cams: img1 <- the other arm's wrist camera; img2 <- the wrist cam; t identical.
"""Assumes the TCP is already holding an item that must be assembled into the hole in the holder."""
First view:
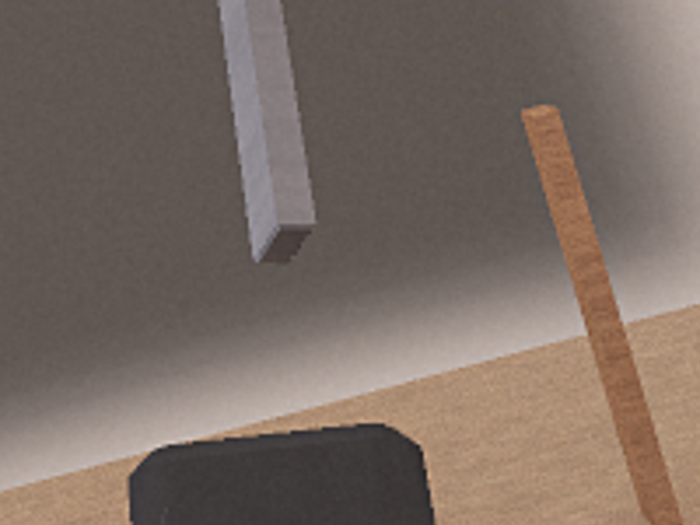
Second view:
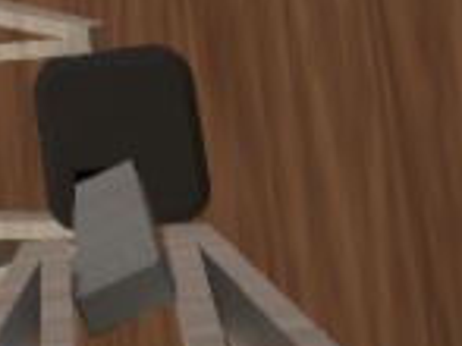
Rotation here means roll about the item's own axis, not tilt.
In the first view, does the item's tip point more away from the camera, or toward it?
Toward
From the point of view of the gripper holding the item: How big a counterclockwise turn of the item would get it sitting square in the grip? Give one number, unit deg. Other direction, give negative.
-18
